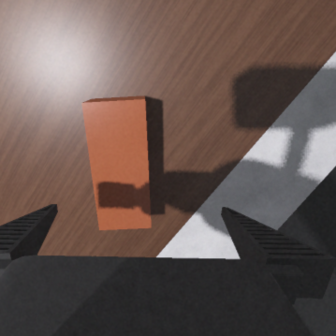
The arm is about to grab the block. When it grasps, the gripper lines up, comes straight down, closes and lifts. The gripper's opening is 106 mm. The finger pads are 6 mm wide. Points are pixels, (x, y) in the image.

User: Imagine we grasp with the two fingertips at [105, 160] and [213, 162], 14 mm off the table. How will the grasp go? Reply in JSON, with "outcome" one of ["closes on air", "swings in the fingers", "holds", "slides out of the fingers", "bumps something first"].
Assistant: {"outcome": "bumps something first"}
